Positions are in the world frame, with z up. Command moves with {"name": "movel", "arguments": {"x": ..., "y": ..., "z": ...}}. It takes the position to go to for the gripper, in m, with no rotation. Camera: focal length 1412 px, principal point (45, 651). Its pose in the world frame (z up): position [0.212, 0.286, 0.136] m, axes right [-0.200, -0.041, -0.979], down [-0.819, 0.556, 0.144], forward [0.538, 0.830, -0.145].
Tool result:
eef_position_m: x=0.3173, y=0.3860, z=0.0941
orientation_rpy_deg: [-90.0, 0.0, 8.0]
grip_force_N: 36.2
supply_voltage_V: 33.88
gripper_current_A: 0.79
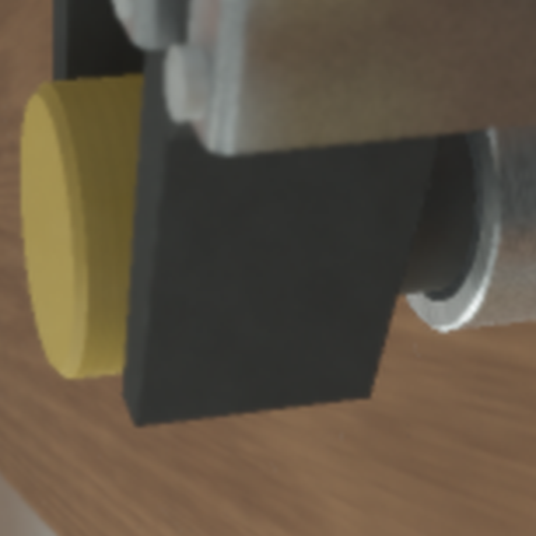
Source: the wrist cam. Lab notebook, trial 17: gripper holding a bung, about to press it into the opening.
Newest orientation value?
[-90.0, 0.0, 8.0]

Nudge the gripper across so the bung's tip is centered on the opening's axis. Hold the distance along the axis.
{"name": "movel", "arguments": {"x": 0.3173, "y": 0.3861, "z": 0.0941}}
